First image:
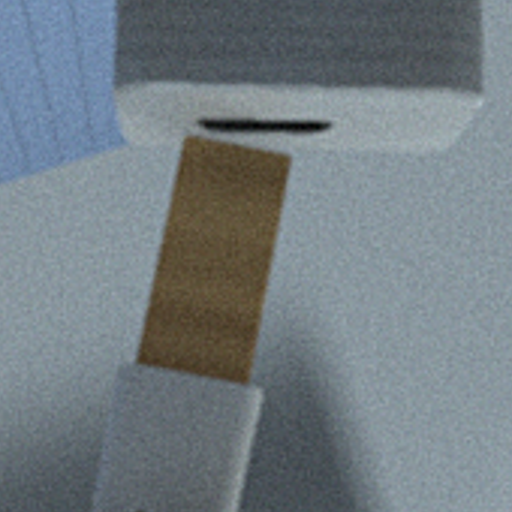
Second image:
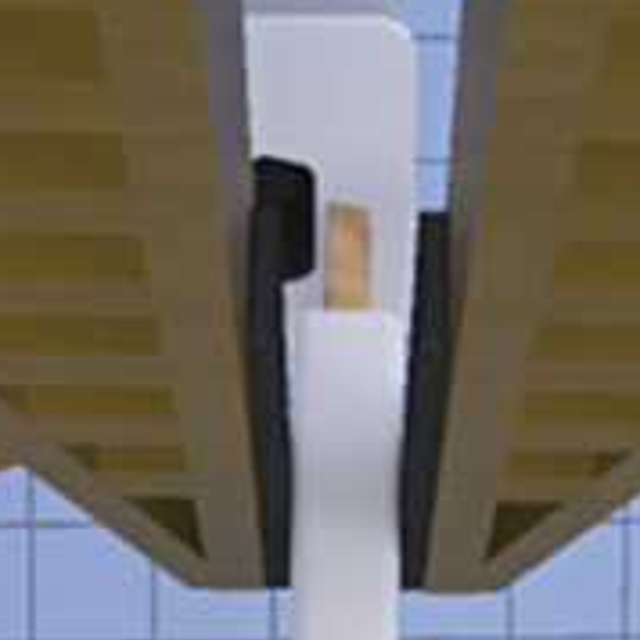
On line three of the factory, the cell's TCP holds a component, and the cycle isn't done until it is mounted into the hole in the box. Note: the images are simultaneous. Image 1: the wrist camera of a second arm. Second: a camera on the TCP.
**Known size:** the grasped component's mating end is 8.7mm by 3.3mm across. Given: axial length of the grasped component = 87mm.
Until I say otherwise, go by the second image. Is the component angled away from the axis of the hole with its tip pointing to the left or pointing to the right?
right
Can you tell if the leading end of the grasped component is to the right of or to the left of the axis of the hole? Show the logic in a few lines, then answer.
Tip at [348, 249], hole at [282, 222]
Gap along the axis ≈ 1.0 mm
Pushed straight in, it lands at [347, 245]
Its miss has a component of 58.8 px to the right
Scale that way ≈ 13.13 px/mm
Offset = 58.8 / 13.13 = 4.5 mm
Answer: right
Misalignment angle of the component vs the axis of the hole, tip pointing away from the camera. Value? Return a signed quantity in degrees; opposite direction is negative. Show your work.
Tip at [348, 249]
30 mm back along its center line: [345, 473]
If it were straight, that would be at [388, 403]
The difference has a component of 63.4 px further from the camera
At about 14.06 px/mm, that's 63.4 / 14.06 = 4.5 mm
Its tail end leans asin(4.5 / 30) = 9° that way, so its tip points nearer to the camera
Answer: -9
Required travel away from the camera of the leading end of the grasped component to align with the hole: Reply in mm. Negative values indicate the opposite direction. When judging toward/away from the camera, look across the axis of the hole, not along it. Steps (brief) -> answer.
The second image: tip at [348, 249], hole at [282, 222]
The first image: tip at [238, 149], hole at [264, 126]
Let g be the gap along the axis, d the offset away from the second image's camera, and s the offset to the right in the second image
s ≈ 4.5 mm
In the second image it looks 2.9 mm out along the axis: 0.32 g + 0.95 d - 0.04 s = 2.9
In the first image it looks 1.9 mm out along the axis: 0.98 g + 0.03 d + 0.18 s = 1.9
Solving: g = 1.0 mm, d = 2.9 mm
Answer: -2.9
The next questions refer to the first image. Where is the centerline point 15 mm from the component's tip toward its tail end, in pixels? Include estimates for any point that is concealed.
[199, 337]
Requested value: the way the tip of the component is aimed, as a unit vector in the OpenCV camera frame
[0.18, -0.91, 0.39]
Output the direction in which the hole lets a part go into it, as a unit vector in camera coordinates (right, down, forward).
[0.01, -0.95, 0.30]
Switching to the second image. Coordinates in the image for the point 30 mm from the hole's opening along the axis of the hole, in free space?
[310, 371]
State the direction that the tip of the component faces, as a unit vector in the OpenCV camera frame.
[-0.01, -0.59, 0.81]
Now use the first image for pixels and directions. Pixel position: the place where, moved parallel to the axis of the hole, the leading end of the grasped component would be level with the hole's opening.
[238, 137]
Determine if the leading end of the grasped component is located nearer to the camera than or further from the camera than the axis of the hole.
further
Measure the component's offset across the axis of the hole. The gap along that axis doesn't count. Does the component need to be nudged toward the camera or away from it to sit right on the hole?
Toward it
